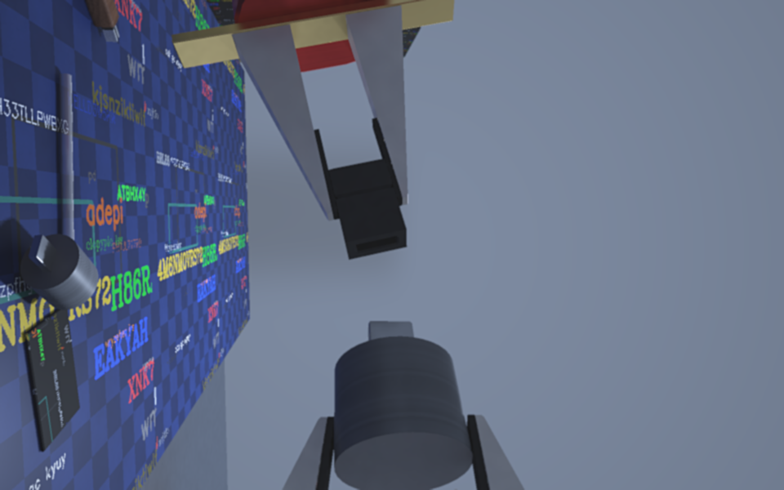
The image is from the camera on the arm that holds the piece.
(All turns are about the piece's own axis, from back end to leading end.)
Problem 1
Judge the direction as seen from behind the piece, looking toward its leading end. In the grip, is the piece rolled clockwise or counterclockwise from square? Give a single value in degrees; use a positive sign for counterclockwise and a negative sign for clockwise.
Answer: -7.7
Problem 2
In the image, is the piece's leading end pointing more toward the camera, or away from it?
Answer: Away
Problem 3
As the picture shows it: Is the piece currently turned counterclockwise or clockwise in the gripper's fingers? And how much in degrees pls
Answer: Clockwise, 7.7 deg
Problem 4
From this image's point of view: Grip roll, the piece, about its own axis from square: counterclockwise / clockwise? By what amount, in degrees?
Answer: Clockwise, 7.7 deg
